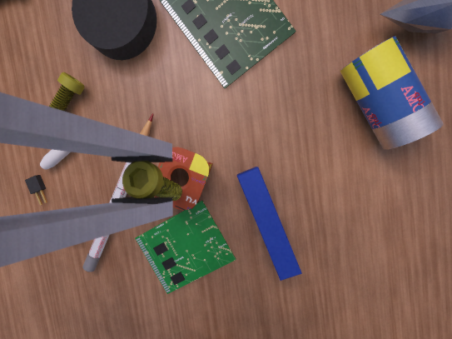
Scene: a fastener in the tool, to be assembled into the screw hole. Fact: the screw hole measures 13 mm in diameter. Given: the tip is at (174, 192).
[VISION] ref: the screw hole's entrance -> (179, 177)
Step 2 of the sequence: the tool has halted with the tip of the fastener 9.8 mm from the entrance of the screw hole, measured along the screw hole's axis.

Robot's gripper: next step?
Tilt the fastener's back end 6° right and 14° toward the bottom of the picture, pivoting on its tip. Move the fastener 2 mm right and 9 mm toward the top of the picture. Then guide it straight in.
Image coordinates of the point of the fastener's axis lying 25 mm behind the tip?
(159, 186)
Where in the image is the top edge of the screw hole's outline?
(179, 168)
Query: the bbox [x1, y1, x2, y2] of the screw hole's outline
[170, 168, 188, 187]
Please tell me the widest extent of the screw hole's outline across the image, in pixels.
19
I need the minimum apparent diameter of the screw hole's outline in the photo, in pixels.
18
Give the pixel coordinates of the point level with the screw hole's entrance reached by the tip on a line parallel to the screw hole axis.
(177, 190)
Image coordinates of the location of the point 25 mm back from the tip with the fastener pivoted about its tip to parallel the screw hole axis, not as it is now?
(164, 197)
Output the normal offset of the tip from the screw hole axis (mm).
9
